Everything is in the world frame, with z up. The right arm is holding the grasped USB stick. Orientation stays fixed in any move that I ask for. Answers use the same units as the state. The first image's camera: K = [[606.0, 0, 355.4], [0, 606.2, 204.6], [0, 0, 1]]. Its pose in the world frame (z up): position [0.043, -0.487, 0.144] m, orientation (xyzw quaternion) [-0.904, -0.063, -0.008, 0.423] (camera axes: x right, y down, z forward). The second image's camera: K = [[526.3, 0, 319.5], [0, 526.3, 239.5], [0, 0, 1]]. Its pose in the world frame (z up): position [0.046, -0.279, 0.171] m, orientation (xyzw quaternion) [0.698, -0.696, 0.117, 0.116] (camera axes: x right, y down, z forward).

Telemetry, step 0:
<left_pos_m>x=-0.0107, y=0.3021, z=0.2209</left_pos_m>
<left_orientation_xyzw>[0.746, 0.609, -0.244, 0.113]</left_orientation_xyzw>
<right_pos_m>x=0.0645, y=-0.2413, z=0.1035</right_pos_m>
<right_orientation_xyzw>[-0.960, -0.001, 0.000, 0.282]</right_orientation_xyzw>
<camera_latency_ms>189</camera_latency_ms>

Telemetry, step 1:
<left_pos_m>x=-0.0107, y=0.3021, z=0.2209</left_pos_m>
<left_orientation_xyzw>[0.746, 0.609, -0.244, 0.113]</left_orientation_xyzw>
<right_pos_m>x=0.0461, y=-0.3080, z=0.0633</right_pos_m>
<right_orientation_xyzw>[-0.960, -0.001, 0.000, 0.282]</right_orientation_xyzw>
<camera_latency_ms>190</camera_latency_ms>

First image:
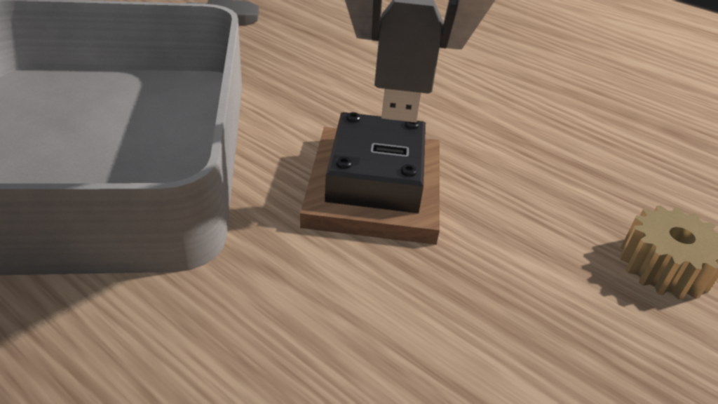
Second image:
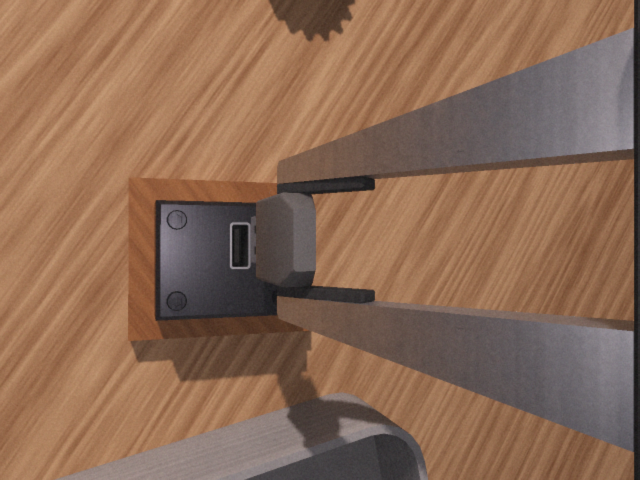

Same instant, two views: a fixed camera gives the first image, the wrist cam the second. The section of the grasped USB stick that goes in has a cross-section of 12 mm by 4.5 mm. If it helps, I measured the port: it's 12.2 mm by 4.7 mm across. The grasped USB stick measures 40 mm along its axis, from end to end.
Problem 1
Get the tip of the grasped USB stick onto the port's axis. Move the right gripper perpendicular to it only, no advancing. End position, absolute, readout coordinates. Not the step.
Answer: x=0.0444, y=-0.3058, z=0.0633

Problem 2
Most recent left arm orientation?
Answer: [0.746, 0.609, -0.244, 0.113]

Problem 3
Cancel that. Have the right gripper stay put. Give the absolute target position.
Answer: x=0.0461, y=-0.3080, z=0.0633
